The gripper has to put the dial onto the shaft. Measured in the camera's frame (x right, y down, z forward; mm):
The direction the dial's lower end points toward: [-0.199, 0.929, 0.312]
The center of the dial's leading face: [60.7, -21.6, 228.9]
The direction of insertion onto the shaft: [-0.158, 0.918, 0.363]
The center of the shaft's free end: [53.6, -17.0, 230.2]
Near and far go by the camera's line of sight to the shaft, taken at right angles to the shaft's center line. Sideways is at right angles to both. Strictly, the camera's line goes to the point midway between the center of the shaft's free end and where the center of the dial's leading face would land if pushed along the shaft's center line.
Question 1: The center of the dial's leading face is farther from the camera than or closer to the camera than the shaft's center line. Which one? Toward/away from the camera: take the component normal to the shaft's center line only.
Farther
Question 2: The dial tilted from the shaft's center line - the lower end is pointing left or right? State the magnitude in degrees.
1.5° left
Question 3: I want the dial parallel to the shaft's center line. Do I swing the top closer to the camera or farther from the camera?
Closer
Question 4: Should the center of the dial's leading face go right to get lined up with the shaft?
No
